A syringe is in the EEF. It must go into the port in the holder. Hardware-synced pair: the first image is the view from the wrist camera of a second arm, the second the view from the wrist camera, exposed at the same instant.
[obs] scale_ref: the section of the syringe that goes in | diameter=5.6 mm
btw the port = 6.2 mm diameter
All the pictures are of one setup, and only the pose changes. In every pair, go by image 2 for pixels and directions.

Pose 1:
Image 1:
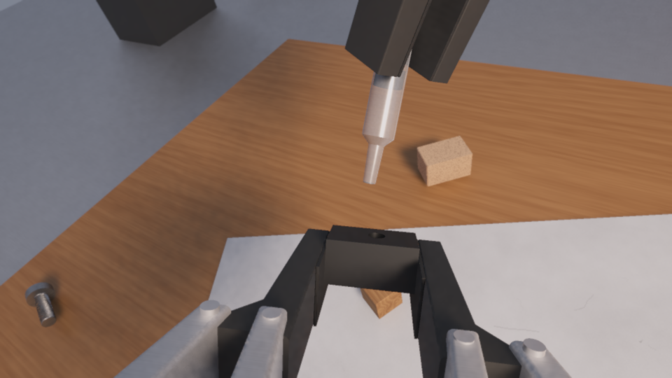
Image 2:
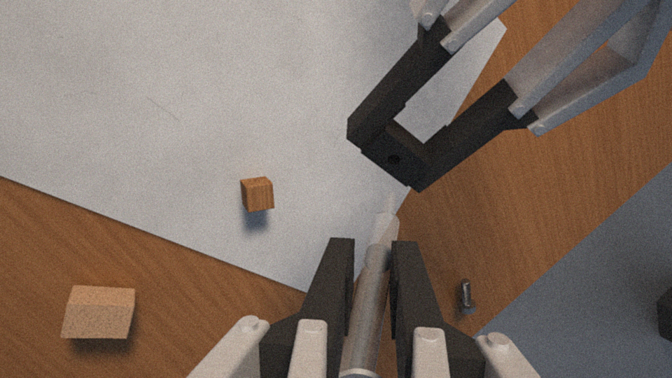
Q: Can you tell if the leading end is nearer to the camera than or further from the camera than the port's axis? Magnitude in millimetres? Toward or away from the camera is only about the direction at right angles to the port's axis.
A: 7.8 mm further

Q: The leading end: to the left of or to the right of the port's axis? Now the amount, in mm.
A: 1.6 mm left

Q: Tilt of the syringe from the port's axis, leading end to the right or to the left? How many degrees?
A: 8° right

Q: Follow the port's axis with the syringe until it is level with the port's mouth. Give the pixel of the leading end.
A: [390, 172]

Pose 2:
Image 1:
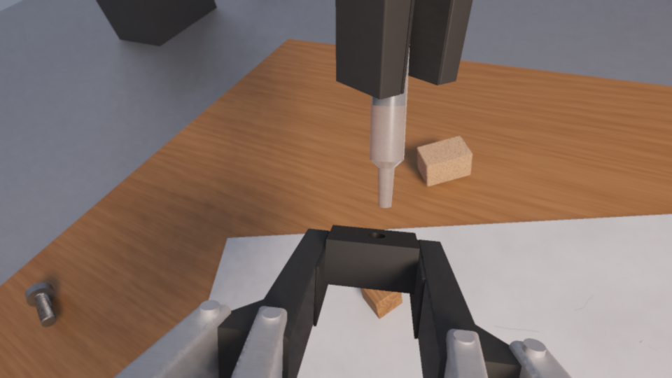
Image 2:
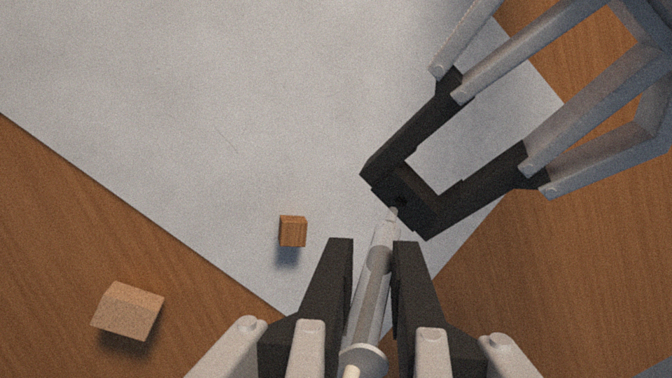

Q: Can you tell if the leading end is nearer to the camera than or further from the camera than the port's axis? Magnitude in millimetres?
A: 0.4 mm nearer

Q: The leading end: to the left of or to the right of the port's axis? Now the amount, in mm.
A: 1.9 mm left

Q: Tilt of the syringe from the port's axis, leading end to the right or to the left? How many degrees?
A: 5° left

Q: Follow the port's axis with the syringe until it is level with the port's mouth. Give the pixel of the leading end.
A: [397, 199]

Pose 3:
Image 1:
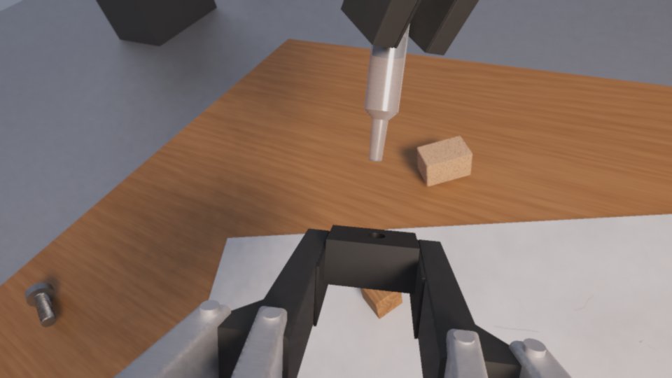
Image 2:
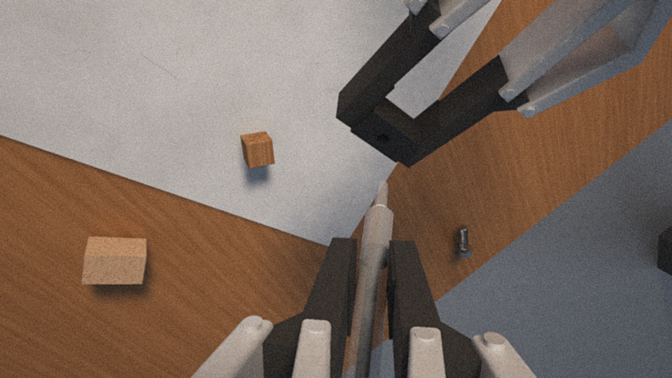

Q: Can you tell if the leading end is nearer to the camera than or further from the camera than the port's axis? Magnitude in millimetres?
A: 3.0 mm further

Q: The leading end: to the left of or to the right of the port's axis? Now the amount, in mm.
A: 1.2 mm right

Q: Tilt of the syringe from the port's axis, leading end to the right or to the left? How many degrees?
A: 2° right

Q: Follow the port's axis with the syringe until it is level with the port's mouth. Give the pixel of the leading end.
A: [385, 142]

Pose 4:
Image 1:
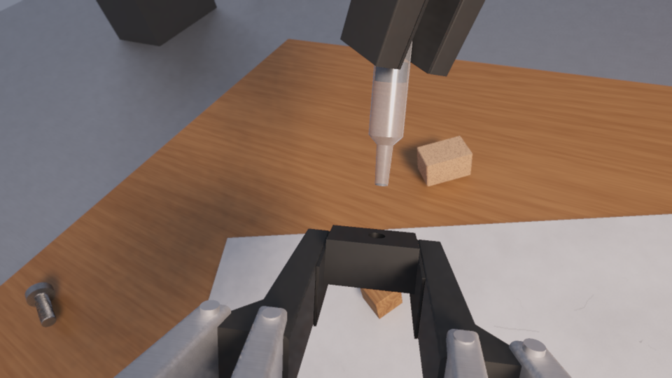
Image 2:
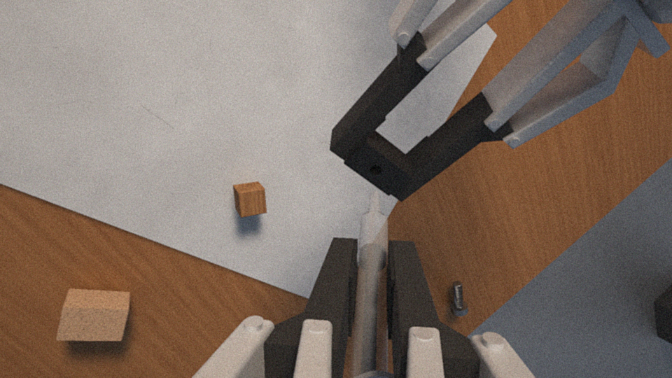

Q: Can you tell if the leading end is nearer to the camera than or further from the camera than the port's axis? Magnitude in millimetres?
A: 0.0 mm

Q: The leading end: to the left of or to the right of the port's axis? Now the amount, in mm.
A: 0.0 mm

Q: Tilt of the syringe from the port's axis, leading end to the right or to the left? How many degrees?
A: 0°

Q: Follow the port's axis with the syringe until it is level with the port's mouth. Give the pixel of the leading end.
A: [375, 170]

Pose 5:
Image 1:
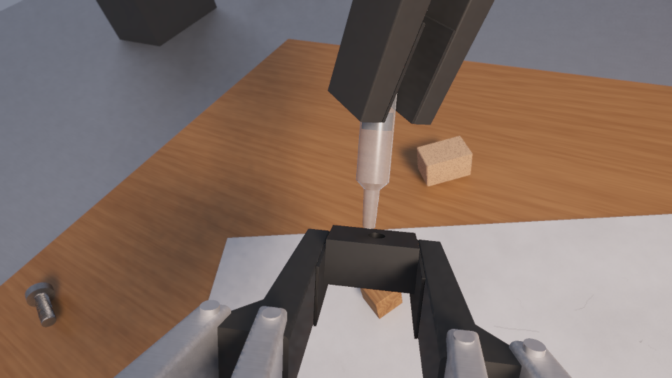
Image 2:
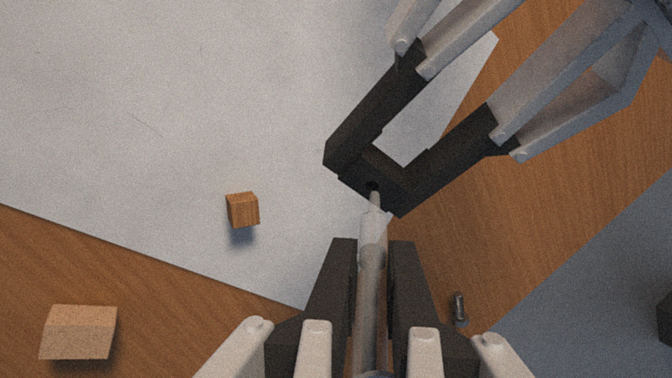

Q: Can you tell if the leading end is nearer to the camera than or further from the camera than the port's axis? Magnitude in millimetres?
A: 3.2 mm further

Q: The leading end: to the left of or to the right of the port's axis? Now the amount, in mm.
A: 1.4 mm right

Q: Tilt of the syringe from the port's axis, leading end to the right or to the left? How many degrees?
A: 0°

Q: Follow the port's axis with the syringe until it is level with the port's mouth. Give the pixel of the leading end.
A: [374, 191]
